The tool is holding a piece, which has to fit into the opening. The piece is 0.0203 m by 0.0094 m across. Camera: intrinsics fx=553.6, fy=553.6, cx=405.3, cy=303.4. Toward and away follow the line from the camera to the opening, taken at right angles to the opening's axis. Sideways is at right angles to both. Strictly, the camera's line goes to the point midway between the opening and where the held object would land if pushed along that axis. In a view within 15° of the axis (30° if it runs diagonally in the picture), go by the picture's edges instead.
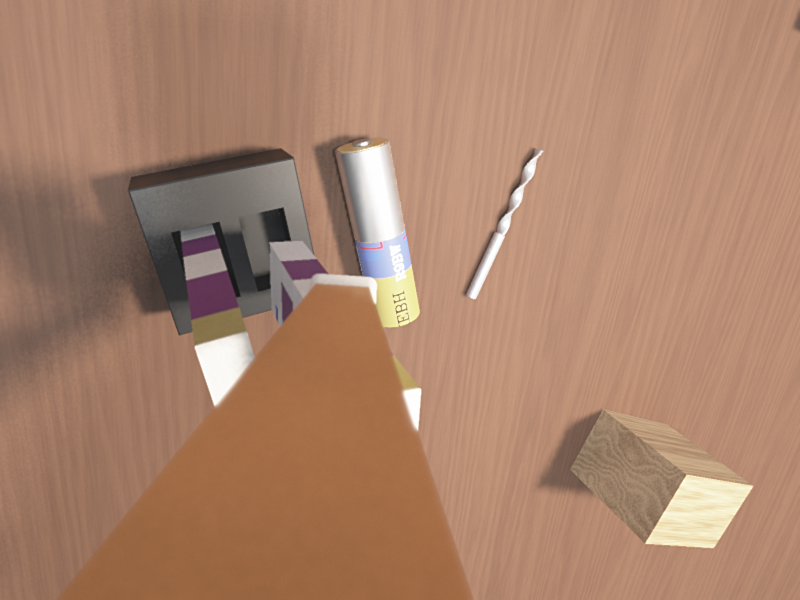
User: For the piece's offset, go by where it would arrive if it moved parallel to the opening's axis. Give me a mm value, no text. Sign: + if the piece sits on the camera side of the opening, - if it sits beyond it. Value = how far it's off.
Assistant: -3.9
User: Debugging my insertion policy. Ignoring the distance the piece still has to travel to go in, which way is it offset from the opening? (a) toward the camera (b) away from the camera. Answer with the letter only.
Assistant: b
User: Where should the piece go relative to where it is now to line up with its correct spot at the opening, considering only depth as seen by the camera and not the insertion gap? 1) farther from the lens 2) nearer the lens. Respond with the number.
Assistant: 2
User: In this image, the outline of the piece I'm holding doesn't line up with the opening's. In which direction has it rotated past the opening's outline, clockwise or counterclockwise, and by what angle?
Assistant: Clockwise, 11.1°.
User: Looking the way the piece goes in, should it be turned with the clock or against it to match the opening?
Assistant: Against it
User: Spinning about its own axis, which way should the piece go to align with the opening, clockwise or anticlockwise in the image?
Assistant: It should go anticlockwise.
